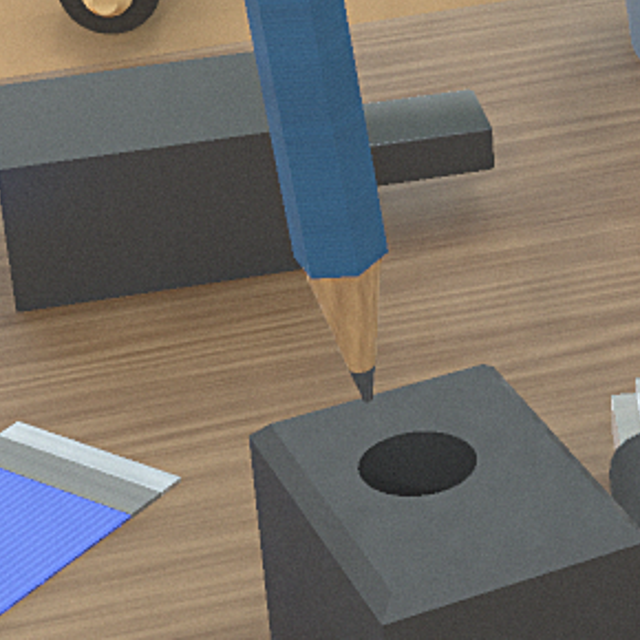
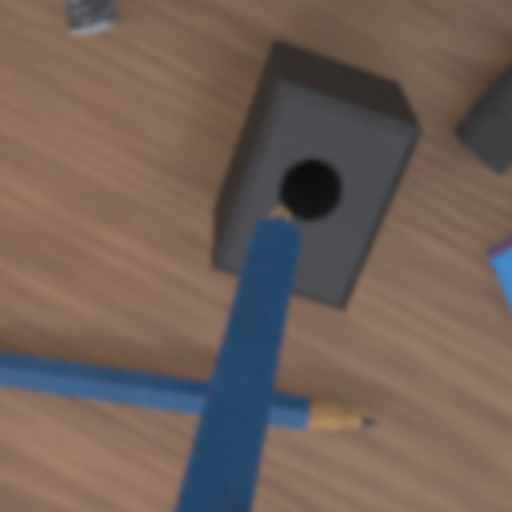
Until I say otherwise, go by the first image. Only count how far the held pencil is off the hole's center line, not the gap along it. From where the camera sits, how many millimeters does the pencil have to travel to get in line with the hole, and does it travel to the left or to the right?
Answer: 5 mm, to the right

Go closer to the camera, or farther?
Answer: Farther.

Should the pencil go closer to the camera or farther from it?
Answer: Farther

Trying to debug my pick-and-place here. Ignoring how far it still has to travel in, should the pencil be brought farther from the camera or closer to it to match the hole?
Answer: Farther

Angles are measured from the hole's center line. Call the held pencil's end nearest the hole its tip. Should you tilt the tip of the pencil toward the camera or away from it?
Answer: toward

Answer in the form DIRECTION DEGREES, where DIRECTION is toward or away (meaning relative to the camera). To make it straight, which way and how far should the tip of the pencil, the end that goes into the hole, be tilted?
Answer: toward 4

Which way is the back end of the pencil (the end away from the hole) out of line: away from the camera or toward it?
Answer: Toward it

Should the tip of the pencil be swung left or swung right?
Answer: It should be swung left.

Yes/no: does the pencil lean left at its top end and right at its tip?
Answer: yes
